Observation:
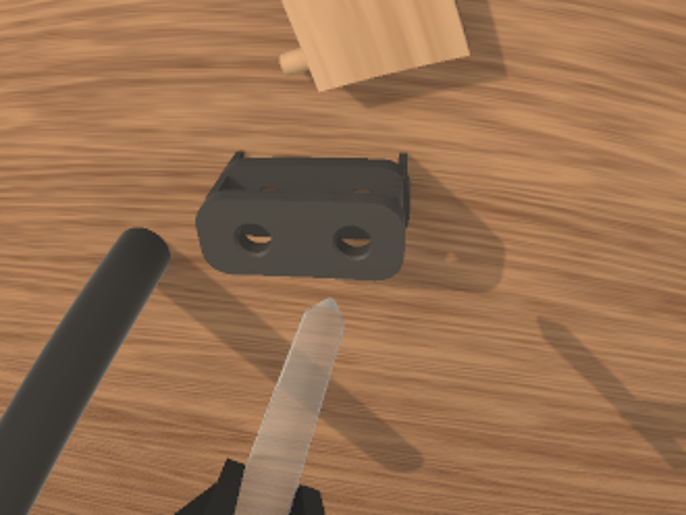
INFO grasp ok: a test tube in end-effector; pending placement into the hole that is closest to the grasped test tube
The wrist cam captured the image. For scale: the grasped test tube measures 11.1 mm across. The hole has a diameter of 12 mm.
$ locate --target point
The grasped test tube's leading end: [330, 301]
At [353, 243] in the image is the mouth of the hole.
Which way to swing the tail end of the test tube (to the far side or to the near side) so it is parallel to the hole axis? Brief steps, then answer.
Tip at [330, 301]
50 mm back along its center line: [285, 434]
If it were straight, that would be at [292, 445]
The difference has a component of 8.2 px to the near side
At about 2.82 px/mm, that's 8.2 / 2.82 = 2.9 mm
Its tail end leans asin(2.9 / 50) = 3° that way, so its tip points to the far side
=> far side

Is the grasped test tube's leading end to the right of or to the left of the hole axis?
left

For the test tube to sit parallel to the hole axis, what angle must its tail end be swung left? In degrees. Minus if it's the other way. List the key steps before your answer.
Tip at [330, 301]
50 mm back along its center line: [285, 434]
If it were straight, that would be at [292, 445]
The difference has a component of 9.0 px left
At about 4.65 px/mm, that's 9.0 / 4.65 = 1.9 mm
Its tail end leans asin(1.9 / 50) = 2° that way, so its tip points right
=> -2

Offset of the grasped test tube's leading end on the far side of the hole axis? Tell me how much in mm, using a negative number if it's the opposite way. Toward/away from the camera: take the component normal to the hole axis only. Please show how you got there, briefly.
Tip at [330, 301], hole at [353, 243]
Gap along the axis ≈ 41.6 mm
Pushed straight in, it lands at [351, 222]
Its miss has a component of 19.5 px to the near side
Scale that way ≈ 2.55 px/mm
Offset = 19.5 / 2.55 = 7.6 mm
=> -7.6
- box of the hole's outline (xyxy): [335, 228, 371, 258]
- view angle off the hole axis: 34 degrees
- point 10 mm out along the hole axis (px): [348, 260]
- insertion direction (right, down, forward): [0.18, -0.73, 0.66]
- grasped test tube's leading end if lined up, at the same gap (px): [332, 324]
